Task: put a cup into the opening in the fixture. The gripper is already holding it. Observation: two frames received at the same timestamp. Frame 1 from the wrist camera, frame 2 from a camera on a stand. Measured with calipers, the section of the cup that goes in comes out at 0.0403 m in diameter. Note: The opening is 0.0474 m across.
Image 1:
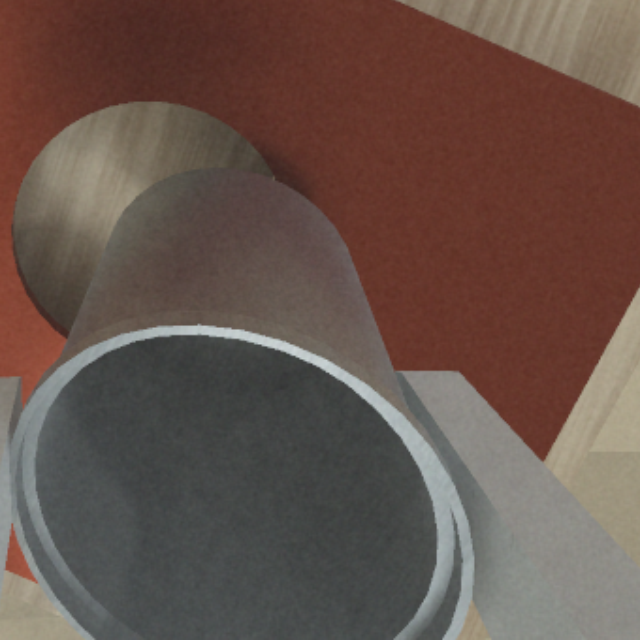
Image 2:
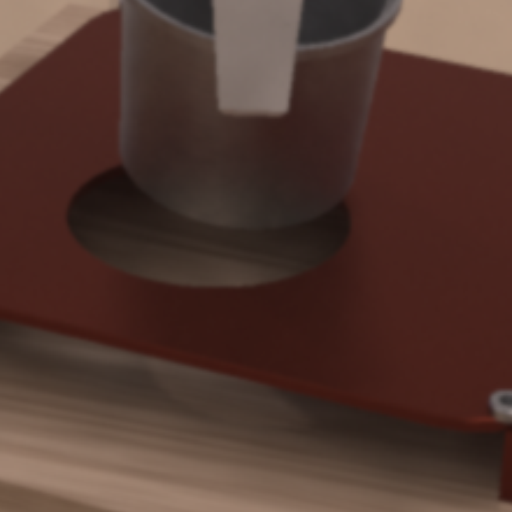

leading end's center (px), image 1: (226, 284)
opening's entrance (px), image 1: (149, 236)
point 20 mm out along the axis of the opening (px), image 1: (154, 316)
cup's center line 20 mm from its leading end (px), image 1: (224, 389)
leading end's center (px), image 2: (238, 154)
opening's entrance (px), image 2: (209, 215)
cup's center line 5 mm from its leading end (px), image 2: (241, 130)
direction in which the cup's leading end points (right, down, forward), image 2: [-0.15, 0.70, 0.69]
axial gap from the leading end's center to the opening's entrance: 5.3 mm
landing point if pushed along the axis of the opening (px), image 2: (237, 182)
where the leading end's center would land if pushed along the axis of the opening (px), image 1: (221, 264)
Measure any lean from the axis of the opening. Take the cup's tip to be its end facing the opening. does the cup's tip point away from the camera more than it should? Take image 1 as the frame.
no
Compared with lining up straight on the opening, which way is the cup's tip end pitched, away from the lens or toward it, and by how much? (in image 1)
Toward the lens, 2°
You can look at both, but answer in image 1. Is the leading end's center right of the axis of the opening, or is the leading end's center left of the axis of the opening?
right
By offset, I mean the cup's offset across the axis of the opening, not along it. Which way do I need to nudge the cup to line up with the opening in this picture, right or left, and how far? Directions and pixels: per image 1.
Left, 11.3 mm
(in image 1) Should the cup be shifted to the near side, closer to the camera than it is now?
Yes
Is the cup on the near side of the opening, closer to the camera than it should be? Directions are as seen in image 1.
No
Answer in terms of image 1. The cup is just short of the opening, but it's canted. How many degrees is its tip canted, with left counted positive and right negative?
-10°
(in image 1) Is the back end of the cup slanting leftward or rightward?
It slants leftward.
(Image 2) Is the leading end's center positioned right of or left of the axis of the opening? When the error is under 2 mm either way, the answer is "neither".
right
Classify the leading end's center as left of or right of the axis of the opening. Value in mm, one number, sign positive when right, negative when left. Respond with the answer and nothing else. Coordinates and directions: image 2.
4.6
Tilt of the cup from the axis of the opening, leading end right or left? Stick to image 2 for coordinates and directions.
left
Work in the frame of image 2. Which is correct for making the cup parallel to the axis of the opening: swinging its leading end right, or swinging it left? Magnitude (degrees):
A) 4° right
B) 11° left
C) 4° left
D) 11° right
A
